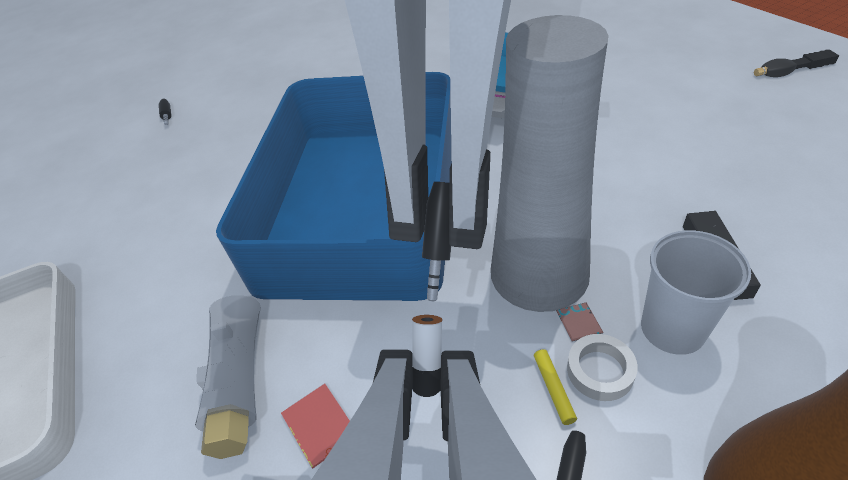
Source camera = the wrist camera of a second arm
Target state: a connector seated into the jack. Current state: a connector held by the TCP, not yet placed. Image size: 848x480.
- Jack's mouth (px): (427, 319)
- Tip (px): (431, 300)
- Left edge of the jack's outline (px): (421, 319)
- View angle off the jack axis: 71°
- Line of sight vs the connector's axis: 78°
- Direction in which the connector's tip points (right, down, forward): [-0.09, 0.99, 0.10]
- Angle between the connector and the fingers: 31°
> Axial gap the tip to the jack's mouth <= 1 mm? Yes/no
No
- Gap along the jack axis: 0.32 cm
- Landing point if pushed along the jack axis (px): (431, 309)
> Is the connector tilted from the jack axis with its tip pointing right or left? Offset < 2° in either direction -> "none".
Left
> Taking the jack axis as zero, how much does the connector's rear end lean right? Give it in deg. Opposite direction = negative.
4
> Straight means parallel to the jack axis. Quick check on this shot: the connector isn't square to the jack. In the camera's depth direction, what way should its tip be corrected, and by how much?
Away from the camera, 4°
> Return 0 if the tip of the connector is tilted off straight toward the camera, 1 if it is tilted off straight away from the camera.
0
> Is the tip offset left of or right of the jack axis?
Right
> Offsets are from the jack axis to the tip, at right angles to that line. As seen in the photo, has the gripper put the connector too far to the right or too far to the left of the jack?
It has put it too far to the right.
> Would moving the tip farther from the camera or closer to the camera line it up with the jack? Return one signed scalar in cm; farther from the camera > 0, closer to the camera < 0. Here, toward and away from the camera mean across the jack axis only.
-0.99
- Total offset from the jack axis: 1.00 cm
